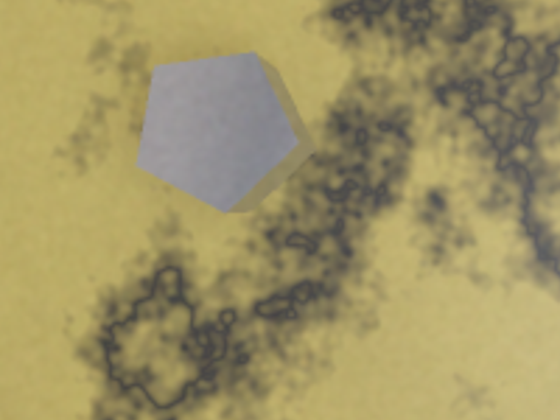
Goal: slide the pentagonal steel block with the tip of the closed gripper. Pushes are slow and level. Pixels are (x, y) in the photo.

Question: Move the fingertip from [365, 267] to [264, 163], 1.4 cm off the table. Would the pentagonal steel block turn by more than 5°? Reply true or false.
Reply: false
